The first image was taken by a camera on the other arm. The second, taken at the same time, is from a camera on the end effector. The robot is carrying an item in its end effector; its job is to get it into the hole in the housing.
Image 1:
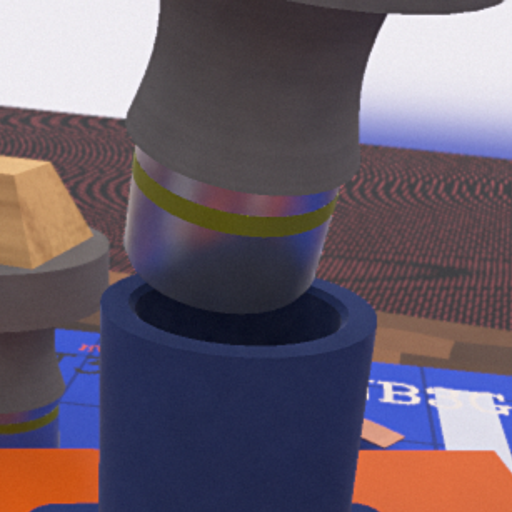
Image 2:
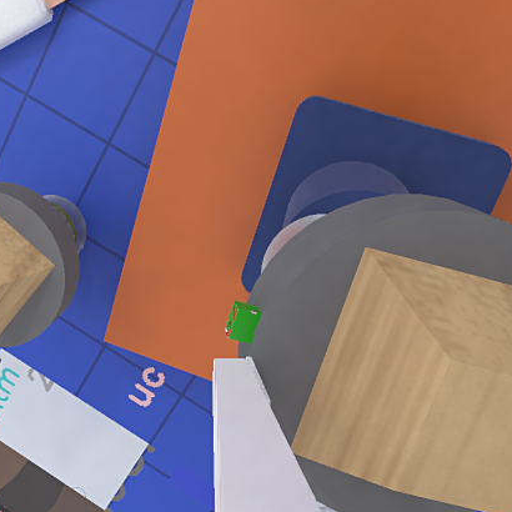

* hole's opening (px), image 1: (238, 304)
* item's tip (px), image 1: (219, 259)
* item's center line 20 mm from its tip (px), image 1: (242, 141)
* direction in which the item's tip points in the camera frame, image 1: [-0.16, 0.75, 0.64]
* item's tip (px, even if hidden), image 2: (318, 269)
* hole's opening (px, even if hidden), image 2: (355, 268)
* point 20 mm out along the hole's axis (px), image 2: (358, 293)
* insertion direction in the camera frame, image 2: [0.28, -0.27, 0.92]
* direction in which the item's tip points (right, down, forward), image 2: [0.00, -0.26, 0.96]
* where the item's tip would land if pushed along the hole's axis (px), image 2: (318, 264)
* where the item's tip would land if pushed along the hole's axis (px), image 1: (217, 285)
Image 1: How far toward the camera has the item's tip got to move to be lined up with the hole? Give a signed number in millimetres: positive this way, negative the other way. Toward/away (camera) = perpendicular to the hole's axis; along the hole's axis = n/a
8.7
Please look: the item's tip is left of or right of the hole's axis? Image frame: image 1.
left
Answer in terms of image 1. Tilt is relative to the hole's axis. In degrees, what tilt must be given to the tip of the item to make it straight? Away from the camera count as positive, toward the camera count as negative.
-14.9°
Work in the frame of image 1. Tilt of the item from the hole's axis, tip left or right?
left
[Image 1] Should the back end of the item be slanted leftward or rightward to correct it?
It should be slanted leftward.
